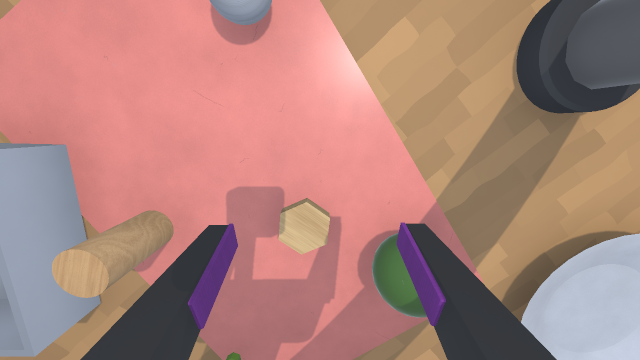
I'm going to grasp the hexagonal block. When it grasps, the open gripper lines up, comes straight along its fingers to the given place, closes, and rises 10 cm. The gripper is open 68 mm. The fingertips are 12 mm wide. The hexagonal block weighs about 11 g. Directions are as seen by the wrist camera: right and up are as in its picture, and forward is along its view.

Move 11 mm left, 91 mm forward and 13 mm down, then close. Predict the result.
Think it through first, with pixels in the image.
Open fingertips: [263, 224] and [347, 223]
Their height above the table: 18 mm
Way in: clear.
Between the pads: nothing. They close 4 mm short of it.
Answer: The fingers miss it, and close on air.
